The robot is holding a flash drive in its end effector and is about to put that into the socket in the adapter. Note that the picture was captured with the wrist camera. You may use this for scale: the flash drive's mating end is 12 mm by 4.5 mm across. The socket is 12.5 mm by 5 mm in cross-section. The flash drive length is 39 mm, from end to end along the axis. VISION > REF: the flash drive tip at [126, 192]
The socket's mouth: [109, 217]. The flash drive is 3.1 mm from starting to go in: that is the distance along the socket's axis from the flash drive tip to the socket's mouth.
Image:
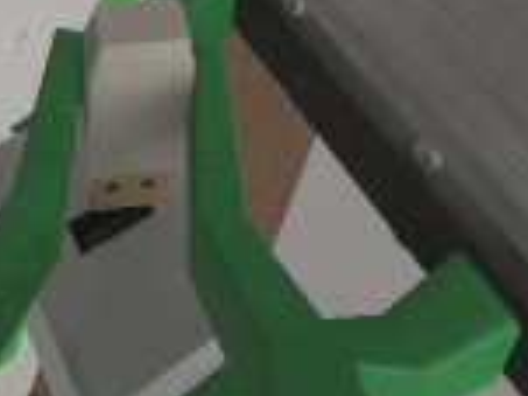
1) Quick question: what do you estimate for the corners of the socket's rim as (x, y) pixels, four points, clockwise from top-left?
[66, 223], [136, 183], [152, 211], [81, 254]
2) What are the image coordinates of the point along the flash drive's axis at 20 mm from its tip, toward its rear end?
[133, 111]
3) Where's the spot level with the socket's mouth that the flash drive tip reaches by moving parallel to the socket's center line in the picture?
[125, 204]
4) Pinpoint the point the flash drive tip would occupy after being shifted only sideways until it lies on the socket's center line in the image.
[110, 206]
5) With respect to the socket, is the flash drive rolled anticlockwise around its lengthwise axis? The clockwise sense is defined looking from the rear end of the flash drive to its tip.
No
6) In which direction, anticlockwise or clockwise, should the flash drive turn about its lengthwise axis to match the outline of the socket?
Anticlockwise
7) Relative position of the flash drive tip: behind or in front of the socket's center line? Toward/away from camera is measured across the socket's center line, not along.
Behind
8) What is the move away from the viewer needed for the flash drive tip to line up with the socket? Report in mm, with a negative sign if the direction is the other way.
-2
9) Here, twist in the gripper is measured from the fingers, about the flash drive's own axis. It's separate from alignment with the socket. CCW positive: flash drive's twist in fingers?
+11°
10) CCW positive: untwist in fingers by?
-11°
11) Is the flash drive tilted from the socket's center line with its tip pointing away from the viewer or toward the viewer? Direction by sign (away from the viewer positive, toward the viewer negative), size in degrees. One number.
0
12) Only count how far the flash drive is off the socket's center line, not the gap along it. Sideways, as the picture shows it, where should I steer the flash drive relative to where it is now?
Further left
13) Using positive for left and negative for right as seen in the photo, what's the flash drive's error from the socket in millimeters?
-2 mm
